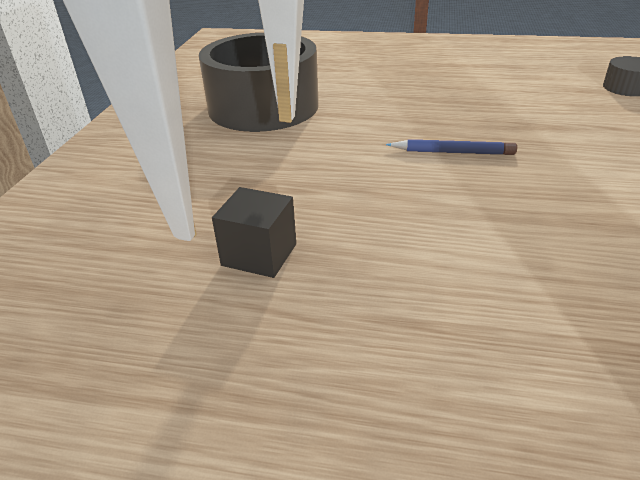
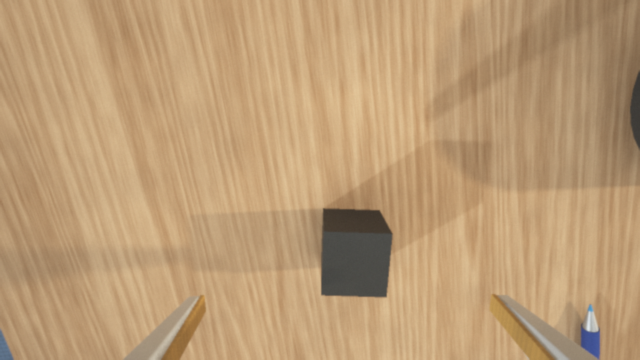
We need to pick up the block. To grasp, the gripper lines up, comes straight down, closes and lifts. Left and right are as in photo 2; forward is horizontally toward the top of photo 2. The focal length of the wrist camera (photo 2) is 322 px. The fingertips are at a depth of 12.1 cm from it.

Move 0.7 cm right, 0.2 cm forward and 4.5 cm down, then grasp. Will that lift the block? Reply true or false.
true

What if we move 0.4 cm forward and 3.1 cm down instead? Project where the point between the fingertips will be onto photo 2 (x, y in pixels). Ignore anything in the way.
[342, 253]

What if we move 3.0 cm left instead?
[268, 303]

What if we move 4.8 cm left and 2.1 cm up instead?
[198, 343]
